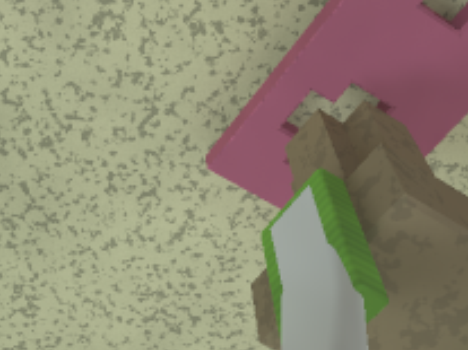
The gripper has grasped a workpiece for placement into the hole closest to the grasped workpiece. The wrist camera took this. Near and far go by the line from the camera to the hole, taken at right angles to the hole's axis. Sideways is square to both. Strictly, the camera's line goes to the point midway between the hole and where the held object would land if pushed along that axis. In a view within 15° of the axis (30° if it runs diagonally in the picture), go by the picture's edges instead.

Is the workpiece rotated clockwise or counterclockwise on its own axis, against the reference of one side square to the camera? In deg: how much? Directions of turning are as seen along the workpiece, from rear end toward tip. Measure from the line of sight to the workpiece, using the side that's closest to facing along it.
32° counterclockwise

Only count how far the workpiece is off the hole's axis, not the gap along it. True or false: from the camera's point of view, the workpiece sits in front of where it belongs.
True

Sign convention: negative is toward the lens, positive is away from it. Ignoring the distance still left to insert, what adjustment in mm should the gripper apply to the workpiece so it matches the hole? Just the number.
7.5
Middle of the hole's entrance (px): (338, 135)
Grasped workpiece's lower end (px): (346, 154)
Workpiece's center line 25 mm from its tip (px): (374, 220)
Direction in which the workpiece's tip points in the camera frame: [0.00, -0.46, 0.89]
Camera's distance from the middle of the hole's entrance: 19.8 cm
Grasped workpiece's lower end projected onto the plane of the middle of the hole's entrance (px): (329, 112)
